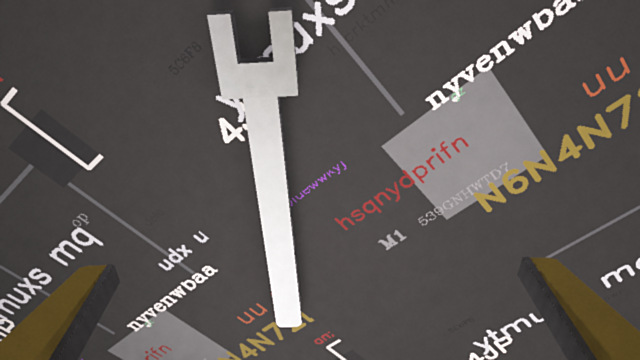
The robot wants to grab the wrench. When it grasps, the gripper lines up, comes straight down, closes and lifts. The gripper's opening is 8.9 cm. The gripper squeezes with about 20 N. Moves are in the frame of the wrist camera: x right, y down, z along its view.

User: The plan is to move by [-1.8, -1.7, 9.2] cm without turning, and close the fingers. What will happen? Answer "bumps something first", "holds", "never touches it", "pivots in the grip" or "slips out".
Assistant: holds

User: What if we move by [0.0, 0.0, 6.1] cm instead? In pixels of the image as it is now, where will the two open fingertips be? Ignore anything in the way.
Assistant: [197, 236] and [440, 231]

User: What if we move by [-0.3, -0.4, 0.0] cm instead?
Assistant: [105, 252] and [506, 245]
